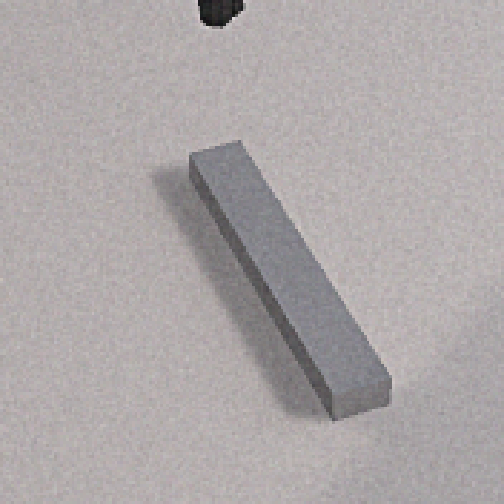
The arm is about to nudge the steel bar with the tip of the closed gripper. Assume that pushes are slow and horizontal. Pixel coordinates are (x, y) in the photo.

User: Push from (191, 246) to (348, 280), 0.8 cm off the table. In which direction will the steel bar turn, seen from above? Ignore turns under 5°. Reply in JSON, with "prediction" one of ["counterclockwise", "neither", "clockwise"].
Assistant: {"prediction": "clockwise"}
